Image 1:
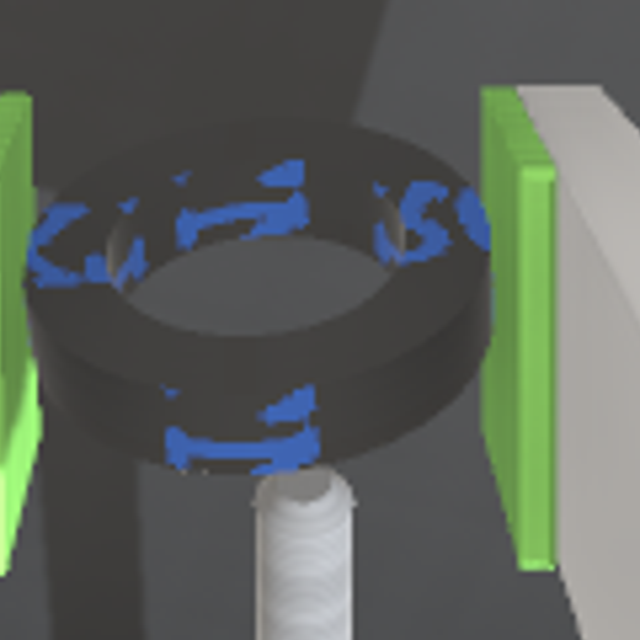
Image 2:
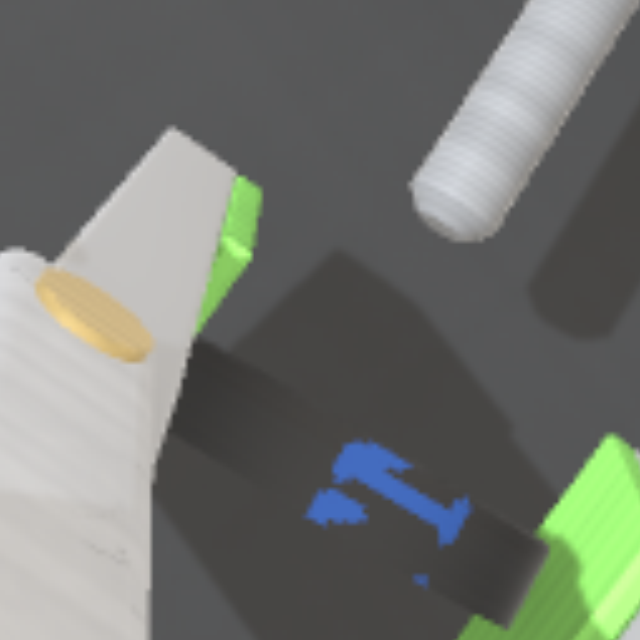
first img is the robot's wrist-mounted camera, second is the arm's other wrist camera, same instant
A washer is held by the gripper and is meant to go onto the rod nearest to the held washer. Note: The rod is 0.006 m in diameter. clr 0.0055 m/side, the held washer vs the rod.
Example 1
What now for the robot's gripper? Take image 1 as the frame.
Tilt the washer's back end 4° right and 3° towards the camera, pivoting on its leading end. Then guide it straight on.
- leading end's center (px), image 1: (262, 321)
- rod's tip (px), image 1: (303, 482)
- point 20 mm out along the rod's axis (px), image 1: (303, 215)
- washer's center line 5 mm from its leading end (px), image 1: (256, 247)
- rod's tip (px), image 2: (440, 227)
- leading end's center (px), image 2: (359, 433)
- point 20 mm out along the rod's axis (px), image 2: (264, 502)
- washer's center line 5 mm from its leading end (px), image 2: (317, 507)
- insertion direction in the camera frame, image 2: [0.54, -0.80, 0.27]
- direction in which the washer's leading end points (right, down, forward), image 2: [0.50, -0.84, 0.20]
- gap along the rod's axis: 13.6 mm
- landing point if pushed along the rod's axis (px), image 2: (476, 247)
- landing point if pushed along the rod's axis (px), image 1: (264, 498)
